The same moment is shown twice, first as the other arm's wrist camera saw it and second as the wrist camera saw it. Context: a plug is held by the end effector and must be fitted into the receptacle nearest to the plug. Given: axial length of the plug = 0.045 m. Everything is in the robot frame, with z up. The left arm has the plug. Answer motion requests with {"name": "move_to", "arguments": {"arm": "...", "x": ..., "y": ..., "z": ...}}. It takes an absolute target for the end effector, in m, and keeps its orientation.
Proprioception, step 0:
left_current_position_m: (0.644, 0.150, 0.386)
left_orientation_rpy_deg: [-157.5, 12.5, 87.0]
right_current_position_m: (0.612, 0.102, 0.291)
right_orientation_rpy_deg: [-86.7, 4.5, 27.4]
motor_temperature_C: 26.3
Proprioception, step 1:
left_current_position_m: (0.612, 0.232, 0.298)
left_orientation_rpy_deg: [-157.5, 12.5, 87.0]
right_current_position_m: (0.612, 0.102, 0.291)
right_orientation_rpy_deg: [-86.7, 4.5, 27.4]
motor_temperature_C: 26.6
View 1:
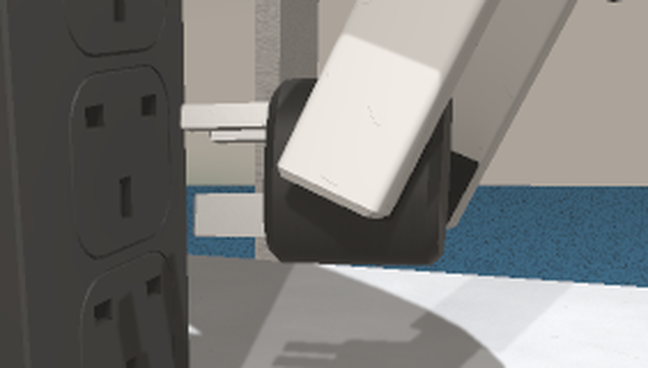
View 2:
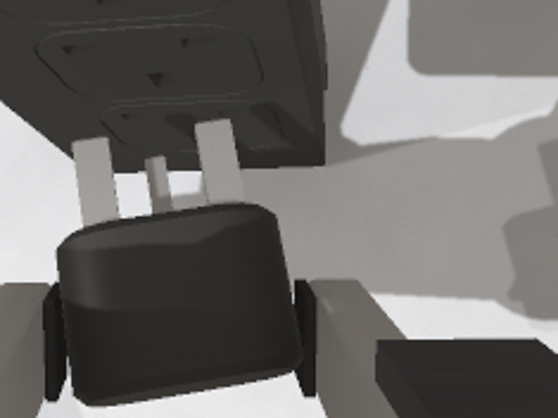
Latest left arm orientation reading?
[-157.5, 12.5, 87.0]

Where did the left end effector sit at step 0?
(0.644, 0.150, 0.386)

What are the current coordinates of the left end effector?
(0.612, 0.232, 0.298)
